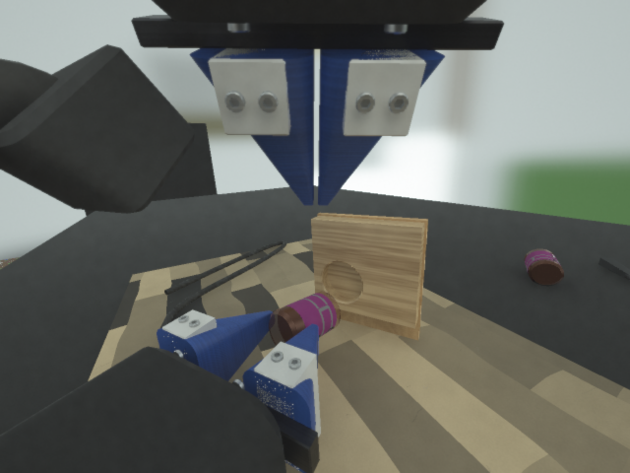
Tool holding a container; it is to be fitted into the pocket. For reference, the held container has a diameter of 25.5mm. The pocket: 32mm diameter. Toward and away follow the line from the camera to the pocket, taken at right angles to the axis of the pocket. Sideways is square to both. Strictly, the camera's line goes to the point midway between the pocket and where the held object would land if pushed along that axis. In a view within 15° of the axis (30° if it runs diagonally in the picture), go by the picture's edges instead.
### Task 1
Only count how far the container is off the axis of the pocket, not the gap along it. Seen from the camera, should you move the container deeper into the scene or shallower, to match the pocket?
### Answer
Shallower
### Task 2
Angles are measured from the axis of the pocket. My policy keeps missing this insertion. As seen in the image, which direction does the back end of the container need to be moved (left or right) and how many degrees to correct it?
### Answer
Right, 15.0 degrees
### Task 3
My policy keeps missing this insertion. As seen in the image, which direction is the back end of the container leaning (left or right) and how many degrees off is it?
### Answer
Left, 15.0 degrees
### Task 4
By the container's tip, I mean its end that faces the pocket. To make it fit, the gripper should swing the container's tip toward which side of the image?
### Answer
Left
